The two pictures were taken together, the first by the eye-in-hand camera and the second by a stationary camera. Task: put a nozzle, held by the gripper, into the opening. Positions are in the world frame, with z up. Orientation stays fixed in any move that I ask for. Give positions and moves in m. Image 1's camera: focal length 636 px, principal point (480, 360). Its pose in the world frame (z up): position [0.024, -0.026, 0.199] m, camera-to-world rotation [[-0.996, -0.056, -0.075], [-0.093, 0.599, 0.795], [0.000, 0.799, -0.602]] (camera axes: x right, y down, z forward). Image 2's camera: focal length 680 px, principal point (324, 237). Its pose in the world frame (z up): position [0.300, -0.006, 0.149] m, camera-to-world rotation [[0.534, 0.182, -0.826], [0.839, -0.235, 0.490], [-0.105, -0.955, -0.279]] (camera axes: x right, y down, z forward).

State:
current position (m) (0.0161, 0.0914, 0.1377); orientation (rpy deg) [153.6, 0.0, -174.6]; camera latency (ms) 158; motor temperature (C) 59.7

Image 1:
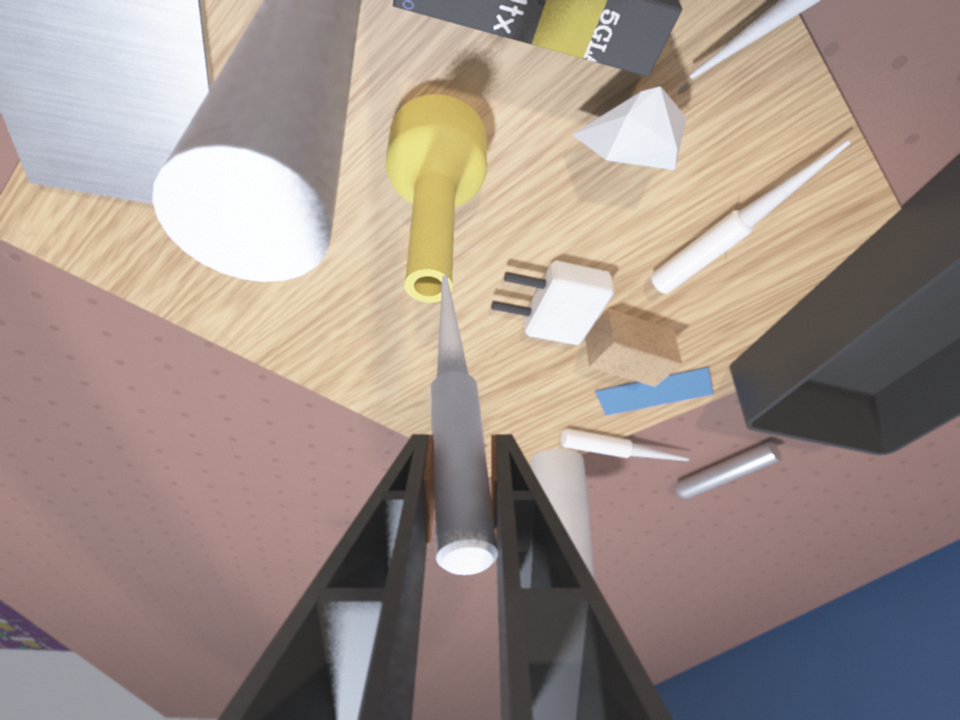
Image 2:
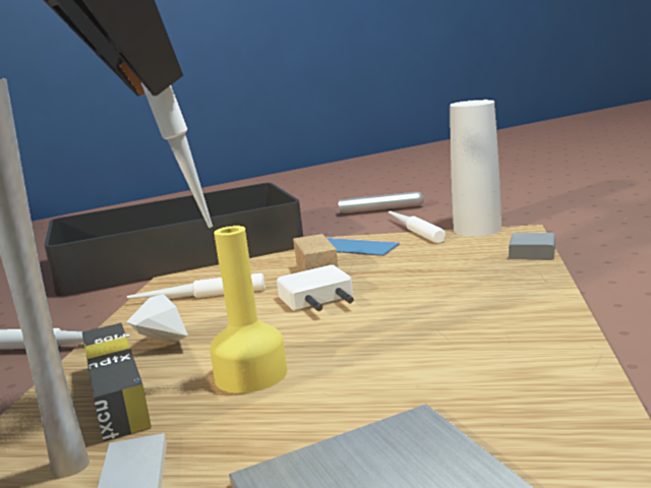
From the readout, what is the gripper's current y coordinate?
0.0914 m
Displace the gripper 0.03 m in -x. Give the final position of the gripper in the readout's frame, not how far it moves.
(-0.0139, 0.0914, 0.1377)
